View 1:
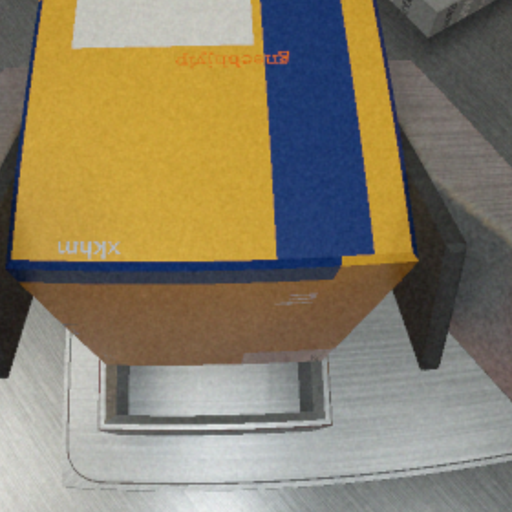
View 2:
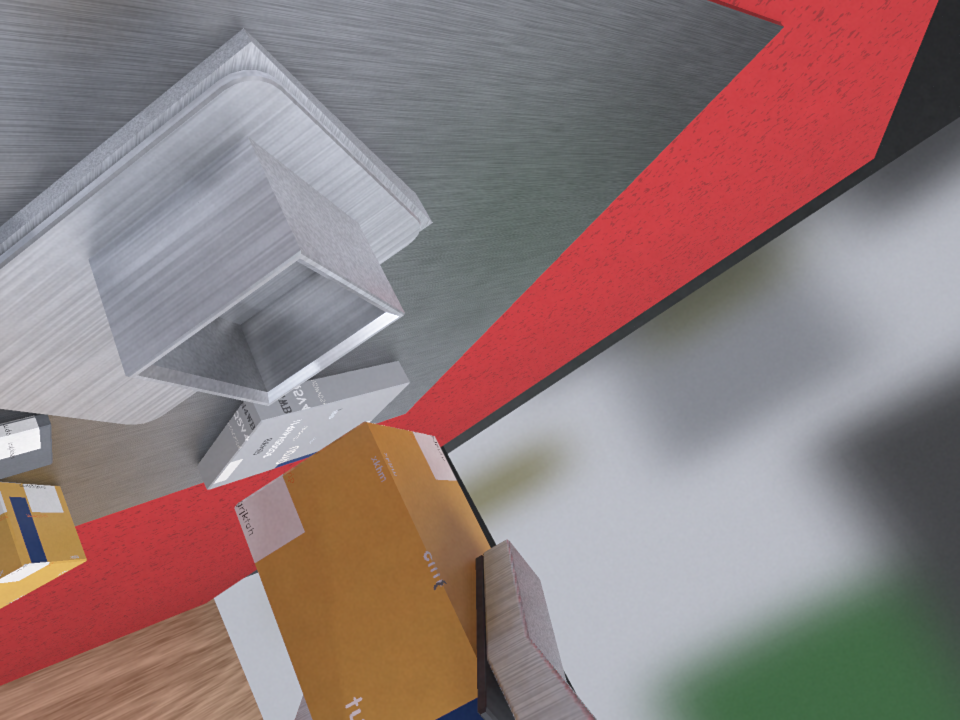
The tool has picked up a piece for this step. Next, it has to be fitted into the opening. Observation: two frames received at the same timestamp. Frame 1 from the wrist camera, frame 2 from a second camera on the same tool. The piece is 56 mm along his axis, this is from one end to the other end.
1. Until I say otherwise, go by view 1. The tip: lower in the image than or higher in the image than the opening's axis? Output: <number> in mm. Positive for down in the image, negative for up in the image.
-3
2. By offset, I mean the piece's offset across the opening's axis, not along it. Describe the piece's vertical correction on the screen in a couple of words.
Move it down
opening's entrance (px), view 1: (212, 319)
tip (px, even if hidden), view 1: (212, 264)
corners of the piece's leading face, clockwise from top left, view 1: (117, 175), (303, 171), (317, 357), (110, 361)
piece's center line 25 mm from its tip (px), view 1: (211, 210)
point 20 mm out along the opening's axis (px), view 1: (212, 298)
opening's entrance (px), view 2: (282, 342)
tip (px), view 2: (342, 466)
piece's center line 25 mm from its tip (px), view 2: (389, 573)
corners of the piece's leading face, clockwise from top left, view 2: (237, 503), (364, 421), (430, 435), (324, 501)
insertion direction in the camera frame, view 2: [-0.45, -0.83, 0.34]
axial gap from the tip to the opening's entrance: 32 mm
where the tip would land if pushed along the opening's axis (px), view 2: (289, 345)
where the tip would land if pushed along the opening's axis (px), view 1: (212, 306)
